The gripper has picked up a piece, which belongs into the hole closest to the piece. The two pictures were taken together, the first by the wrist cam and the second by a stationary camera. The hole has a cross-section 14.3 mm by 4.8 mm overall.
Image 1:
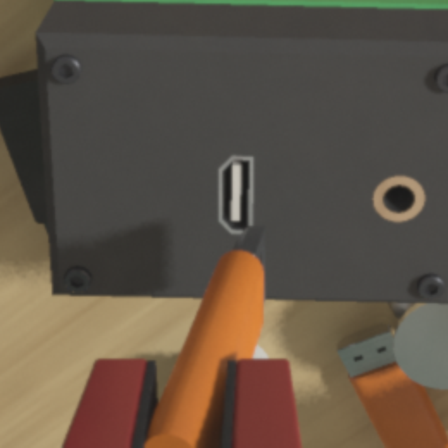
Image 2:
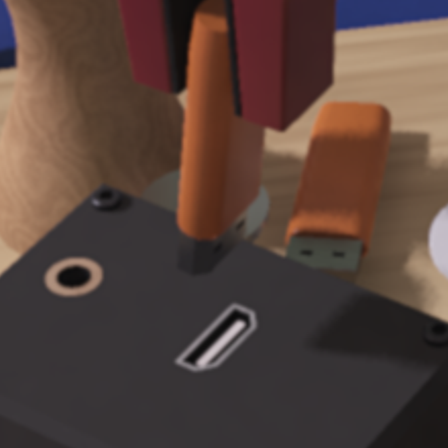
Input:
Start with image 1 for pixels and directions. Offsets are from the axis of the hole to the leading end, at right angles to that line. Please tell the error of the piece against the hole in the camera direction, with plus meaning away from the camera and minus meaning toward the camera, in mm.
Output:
+4.8 mm

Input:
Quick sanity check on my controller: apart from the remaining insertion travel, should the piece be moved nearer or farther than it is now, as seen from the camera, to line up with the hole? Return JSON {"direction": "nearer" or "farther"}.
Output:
{"direction": "nearer"}

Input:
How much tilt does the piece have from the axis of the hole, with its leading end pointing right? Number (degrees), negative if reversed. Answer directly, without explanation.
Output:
10

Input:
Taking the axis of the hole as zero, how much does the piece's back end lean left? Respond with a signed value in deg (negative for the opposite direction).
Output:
10

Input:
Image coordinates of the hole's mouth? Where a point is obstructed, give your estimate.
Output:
(235, 195)

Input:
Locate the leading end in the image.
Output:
(252, 261)

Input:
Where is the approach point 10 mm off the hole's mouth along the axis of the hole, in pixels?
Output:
(233, 225)

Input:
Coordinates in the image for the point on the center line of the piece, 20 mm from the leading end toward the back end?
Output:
(226, 334)

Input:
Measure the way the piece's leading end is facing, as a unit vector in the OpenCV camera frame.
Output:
[0.17, -0.34, 0.92]

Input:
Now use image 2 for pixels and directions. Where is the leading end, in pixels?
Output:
(215, 249)

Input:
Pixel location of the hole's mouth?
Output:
(220, 339)

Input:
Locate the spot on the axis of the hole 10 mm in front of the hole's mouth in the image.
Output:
(215, 290)

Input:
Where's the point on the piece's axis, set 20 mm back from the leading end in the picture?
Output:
(223, 155)

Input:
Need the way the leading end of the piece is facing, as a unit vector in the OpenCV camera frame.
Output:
[-0.07, 0.73, 0.68]

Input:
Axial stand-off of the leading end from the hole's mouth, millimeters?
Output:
13.2 mm

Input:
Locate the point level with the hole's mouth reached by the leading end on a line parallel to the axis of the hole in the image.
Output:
(221, 313)

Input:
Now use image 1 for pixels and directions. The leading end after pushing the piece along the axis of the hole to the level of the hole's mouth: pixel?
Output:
(254, 220)
